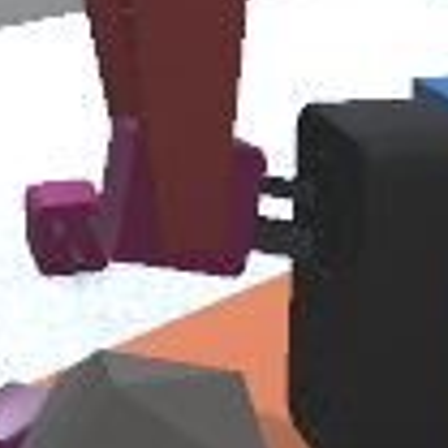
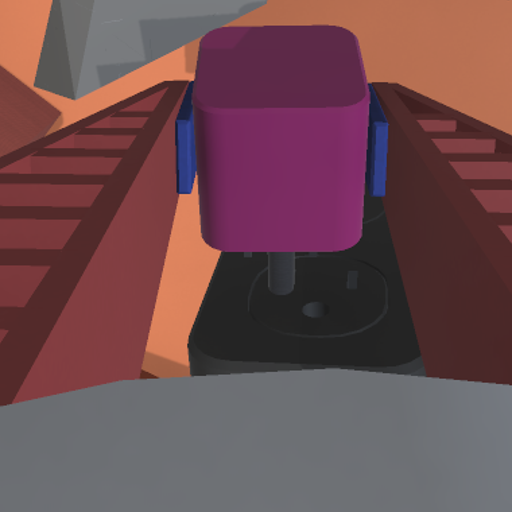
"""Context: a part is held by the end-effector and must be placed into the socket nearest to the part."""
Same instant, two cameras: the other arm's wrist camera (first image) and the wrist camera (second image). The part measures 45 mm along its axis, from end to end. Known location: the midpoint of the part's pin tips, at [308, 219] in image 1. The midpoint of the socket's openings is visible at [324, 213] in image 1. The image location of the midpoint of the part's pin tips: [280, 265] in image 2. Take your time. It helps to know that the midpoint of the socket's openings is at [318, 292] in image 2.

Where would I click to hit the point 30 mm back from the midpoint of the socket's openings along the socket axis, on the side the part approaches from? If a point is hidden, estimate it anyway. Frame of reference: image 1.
[198, 223]
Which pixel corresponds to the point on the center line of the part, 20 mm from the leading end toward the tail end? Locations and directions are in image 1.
[223, 204]
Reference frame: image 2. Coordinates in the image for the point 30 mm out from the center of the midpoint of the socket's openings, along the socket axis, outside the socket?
[311, 149]
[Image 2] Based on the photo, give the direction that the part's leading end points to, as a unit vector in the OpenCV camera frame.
[0.03, 0.87, 0.50]
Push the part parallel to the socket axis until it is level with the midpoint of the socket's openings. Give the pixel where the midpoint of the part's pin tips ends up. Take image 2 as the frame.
[282, 296]
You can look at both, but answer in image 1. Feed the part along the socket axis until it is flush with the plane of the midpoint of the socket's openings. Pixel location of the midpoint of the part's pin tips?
[335, 217]
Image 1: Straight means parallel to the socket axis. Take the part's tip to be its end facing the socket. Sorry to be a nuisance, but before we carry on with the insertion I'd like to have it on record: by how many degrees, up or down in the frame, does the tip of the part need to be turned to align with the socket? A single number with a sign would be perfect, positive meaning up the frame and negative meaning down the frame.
+13.7°
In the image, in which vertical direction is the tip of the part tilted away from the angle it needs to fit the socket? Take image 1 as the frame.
Down
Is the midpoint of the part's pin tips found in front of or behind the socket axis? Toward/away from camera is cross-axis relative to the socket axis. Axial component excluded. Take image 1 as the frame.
In front
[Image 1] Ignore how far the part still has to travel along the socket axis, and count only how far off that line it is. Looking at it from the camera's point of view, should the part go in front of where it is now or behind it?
behind
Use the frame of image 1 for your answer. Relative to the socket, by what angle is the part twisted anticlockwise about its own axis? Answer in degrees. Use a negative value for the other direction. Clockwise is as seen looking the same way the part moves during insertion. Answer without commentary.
7.7
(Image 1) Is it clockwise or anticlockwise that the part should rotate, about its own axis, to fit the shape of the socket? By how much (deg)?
7.7° clockwise
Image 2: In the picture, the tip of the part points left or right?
left
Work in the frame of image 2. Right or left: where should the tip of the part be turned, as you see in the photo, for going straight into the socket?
right
